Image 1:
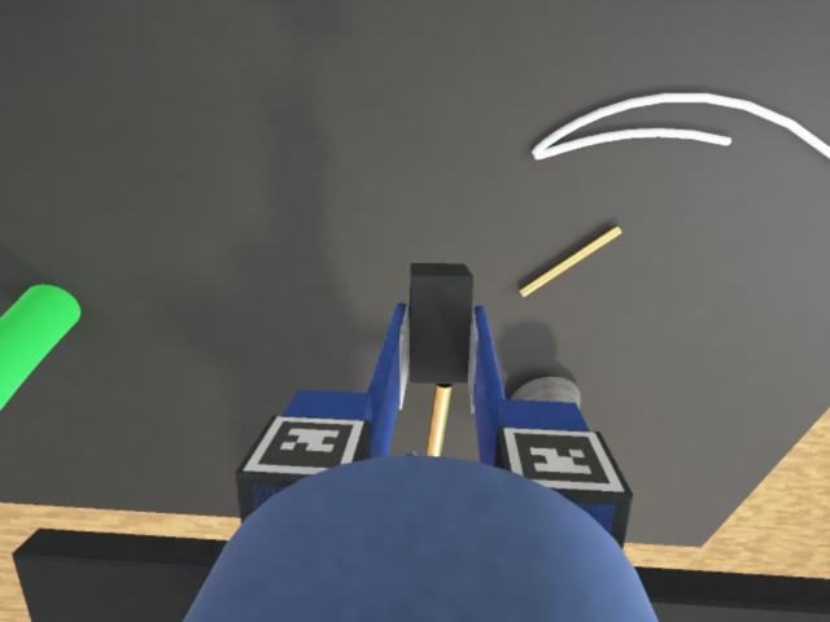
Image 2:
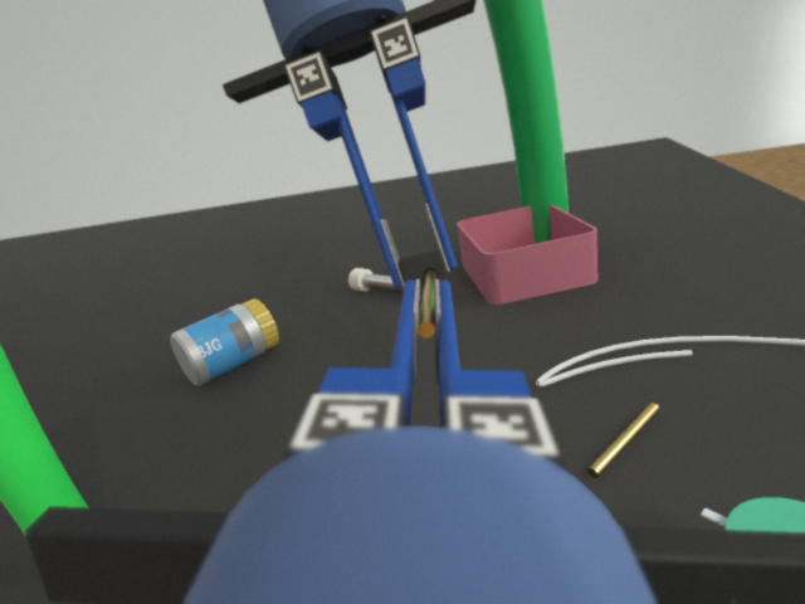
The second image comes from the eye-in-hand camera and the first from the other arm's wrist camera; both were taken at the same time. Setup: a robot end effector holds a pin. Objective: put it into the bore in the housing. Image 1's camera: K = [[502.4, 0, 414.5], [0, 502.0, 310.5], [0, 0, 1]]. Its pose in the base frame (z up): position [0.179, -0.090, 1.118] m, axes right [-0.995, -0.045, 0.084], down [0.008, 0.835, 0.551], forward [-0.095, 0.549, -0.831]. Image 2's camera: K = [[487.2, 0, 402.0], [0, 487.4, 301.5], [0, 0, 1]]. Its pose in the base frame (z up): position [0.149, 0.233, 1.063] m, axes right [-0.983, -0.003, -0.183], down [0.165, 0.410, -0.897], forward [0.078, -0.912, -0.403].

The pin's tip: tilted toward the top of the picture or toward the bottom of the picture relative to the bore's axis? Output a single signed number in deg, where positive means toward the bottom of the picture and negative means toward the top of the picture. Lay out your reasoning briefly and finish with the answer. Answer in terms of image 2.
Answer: Tip at (430, 275)
50 mm back along its center line: (427, 317)
If it were straight, that would be at (429, 284)
The difference has a component of 33.1 px toward the bottom of the picture
At about 2.87 px/mm, that's 33.1 / 2.87 = 11.5 mm
Its rear end leans asin(11.5 / 50) = 13° that way, so its tip points toward the top of the picture
So: -13

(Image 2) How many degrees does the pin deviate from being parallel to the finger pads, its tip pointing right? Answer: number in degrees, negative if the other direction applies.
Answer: 1
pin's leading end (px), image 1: (444, 383)
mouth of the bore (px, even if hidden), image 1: (444, 373)
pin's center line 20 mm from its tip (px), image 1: (437, 426)
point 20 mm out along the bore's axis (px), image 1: (443, 424)
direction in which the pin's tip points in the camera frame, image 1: [0.10, -0.88, -0.47]
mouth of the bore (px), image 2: (430, 274)
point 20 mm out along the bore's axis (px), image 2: (430, 277)
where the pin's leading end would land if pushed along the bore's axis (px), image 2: (430, 275)
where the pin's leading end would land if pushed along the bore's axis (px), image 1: (444, 373)

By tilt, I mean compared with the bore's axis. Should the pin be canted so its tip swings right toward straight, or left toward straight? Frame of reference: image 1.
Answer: Left
